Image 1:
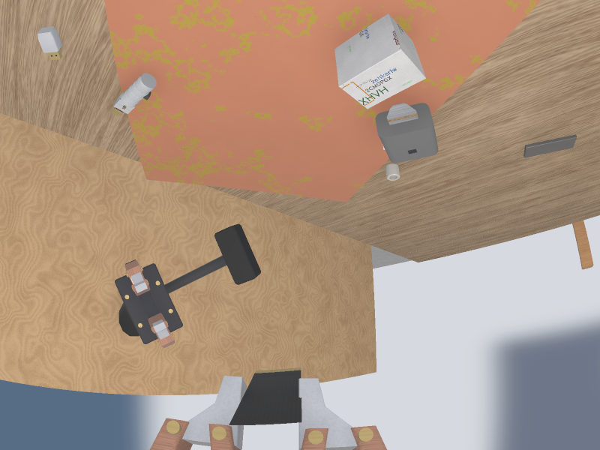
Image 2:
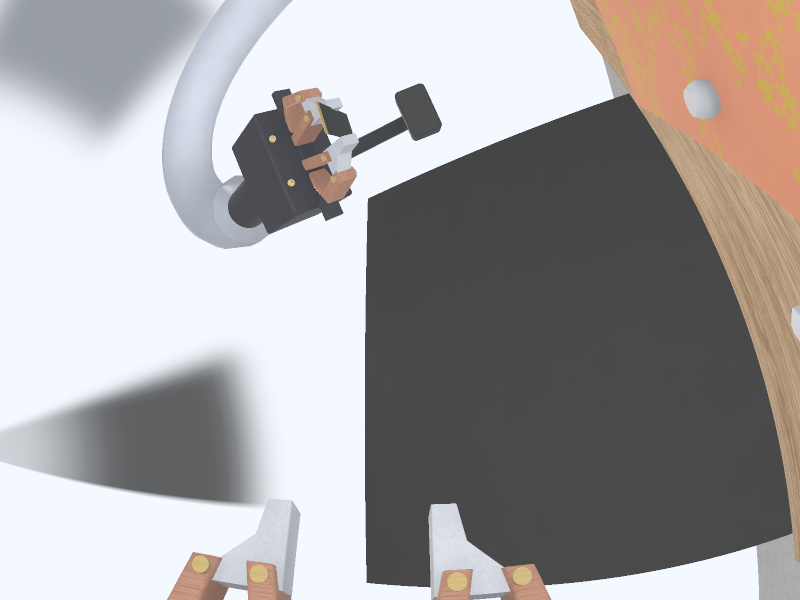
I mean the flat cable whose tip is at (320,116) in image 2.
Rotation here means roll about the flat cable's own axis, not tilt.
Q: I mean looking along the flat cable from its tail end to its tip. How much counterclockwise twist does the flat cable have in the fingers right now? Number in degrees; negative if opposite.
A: 5.6
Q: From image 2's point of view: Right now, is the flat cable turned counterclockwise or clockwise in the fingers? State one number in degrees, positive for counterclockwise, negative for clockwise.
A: -5.6
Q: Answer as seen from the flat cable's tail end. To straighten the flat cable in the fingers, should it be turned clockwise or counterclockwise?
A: Clockwise
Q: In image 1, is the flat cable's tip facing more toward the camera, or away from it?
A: Away
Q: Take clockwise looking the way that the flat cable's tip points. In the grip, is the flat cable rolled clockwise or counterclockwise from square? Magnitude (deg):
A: 5.6° counterclockwise
